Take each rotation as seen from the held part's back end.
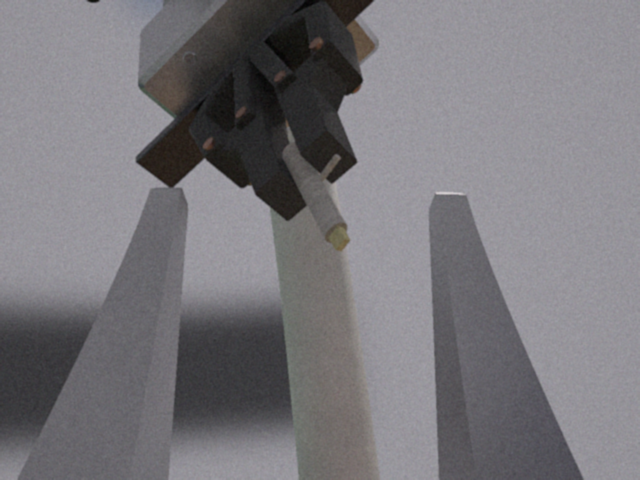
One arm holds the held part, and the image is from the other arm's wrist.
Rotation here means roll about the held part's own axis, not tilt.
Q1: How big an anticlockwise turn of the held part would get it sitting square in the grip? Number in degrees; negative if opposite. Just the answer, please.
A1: 16
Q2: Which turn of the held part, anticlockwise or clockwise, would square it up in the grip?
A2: Anticlockwise
